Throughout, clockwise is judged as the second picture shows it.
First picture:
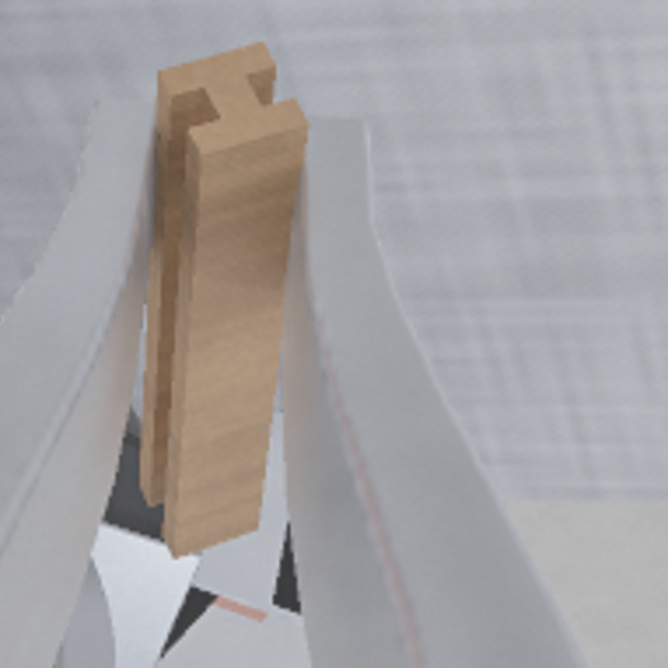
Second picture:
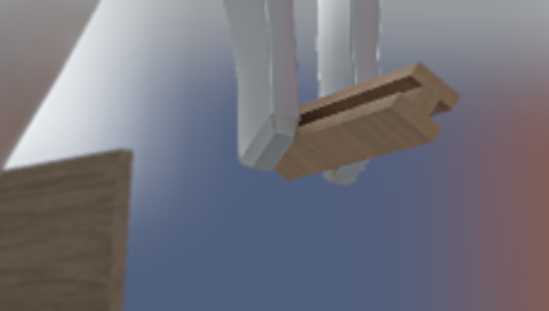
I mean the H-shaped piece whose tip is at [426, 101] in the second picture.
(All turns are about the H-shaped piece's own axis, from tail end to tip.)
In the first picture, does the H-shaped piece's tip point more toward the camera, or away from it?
Away
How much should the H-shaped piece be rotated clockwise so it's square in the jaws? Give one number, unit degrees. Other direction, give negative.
-26.7
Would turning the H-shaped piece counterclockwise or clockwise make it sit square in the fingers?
Counterclockwise
